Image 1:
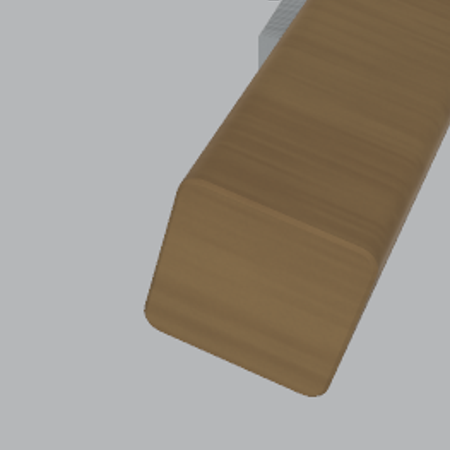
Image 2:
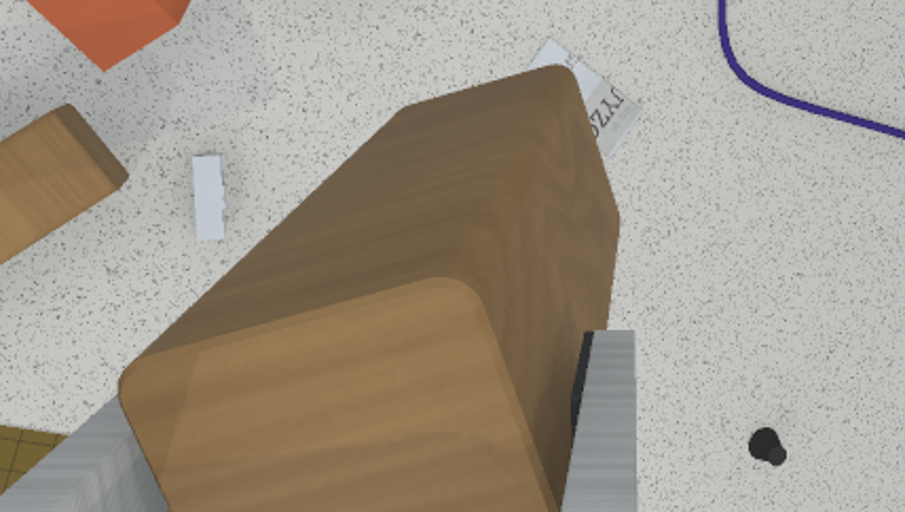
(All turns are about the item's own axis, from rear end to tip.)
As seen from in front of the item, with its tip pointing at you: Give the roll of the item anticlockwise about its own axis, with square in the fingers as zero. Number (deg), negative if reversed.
-16
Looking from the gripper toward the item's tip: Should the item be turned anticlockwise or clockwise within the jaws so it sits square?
Clockwise
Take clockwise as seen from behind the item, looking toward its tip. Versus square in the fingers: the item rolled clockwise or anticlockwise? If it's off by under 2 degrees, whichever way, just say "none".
Anticlockwise
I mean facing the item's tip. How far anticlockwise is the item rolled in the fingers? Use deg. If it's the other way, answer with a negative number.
-16
